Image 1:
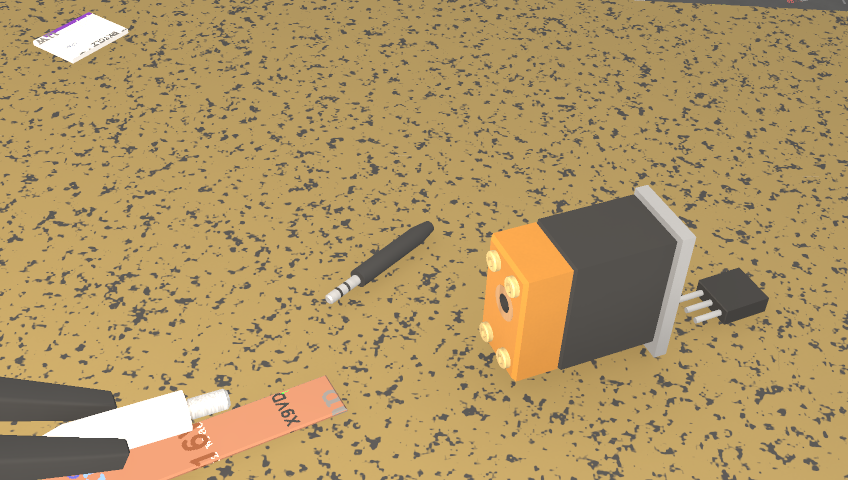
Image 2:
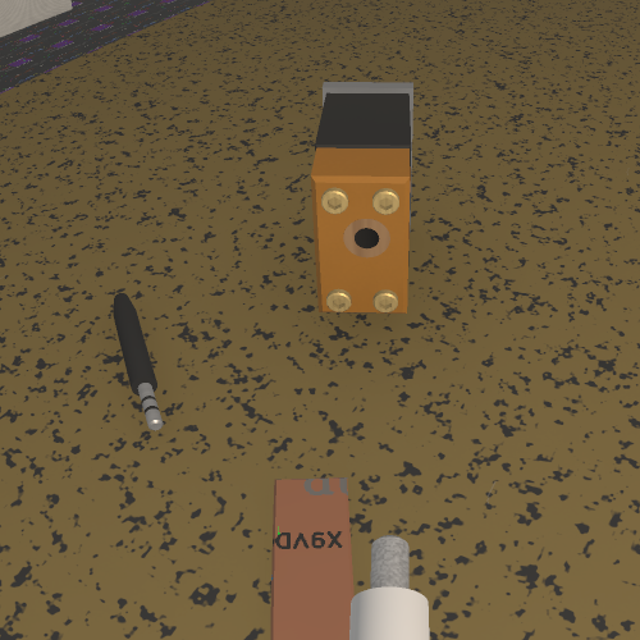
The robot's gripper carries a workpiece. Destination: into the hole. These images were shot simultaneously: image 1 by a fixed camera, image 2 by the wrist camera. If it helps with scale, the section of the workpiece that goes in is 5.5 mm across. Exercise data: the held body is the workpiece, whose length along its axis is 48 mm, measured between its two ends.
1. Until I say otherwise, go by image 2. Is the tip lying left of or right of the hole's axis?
right
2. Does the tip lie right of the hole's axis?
yes
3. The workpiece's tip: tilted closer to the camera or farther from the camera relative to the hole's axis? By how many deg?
0°
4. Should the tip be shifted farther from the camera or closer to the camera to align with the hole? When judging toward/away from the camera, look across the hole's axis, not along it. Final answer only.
farther
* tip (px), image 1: (228, 397)
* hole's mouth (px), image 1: (504, 303)
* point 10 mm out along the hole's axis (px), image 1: (473, 311)
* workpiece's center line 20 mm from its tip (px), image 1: (152, 420)
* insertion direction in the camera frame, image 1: [0.91, -0.23, 0.33]
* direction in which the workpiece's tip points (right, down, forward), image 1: [0.91, -0.24, 0.33]
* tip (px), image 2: (390, 541)
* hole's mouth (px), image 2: (366, 238)
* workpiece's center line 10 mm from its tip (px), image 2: (389, 598)
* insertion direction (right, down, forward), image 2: [0.00, -0.45, 0.89]
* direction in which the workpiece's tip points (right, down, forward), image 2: [0.00, -0.46, 0.89]
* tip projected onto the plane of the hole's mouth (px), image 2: (392, 236)
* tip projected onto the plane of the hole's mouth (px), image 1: (514, 315)
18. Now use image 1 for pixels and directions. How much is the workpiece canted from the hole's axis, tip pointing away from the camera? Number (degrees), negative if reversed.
0
